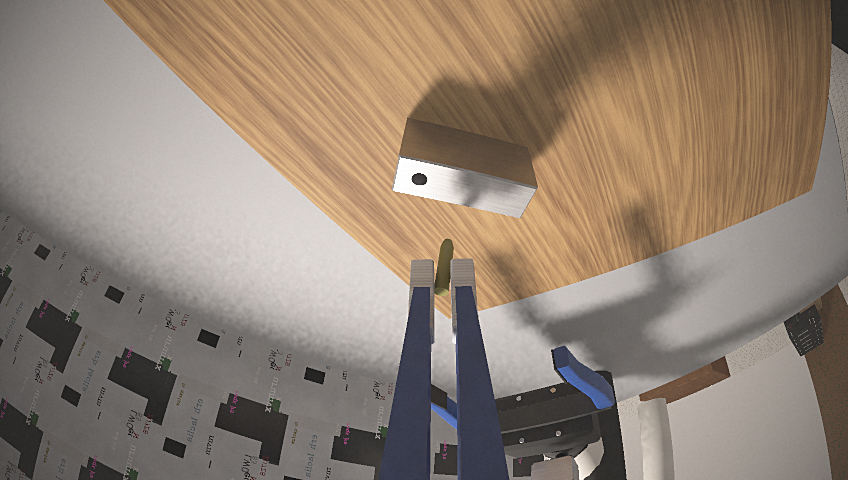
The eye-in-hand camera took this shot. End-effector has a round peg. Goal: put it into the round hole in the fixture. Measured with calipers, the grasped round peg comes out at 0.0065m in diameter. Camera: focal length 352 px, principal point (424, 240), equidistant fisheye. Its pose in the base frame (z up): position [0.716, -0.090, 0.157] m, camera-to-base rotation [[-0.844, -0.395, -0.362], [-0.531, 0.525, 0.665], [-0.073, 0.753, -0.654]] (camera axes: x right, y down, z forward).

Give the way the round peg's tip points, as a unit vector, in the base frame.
[-0.07, -0.02, -1.00]
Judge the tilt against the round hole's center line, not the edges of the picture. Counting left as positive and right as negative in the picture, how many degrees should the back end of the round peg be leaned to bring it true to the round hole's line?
-4°
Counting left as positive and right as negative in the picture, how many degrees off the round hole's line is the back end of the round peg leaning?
4°
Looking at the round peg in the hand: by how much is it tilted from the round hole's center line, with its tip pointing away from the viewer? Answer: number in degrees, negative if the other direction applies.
1
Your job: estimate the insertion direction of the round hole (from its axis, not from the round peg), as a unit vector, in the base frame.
[0.00, 0.00, -1.00]
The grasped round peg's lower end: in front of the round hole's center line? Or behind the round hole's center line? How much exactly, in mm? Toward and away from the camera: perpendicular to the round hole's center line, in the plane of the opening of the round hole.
25.8 mm behind
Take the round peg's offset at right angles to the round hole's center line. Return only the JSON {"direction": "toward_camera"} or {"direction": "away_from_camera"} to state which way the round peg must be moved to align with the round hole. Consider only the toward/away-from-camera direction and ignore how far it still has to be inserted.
{"direction": "toward_camera"}
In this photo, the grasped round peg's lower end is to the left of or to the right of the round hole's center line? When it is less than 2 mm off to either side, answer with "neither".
right
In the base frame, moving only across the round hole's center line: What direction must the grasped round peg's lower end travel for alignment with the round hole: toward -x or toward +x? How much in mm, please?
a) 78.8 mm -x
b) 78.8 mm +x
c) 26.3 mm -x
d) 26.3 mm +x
d
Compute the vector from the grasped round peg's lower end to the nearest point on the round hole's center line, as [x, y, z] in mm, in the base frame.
[26.3, -14.6, 0.0]
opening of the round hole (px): (419, 179)
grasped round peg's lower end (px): (447, 241)
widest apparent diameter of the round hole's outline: 16 px
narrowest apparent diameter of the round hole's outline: 13 px
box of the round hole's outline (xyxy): [411, 173, 427, 185]
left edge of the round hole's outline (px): (411, 178)
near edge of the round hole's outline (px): (419, 173)
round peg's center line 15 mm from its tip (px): (444, 266)
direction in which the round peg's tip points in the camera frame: [0.14, -0.73, 0.66]
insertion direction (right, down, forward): [0.07, -0.75, 0.65]
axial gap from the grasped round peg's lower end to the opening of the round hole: 13.4 mm
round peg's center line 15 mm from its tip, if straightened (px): (446, 266)
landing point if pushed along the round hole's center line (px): (448, 221)
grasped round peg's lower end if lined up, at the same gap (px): (416, 199)
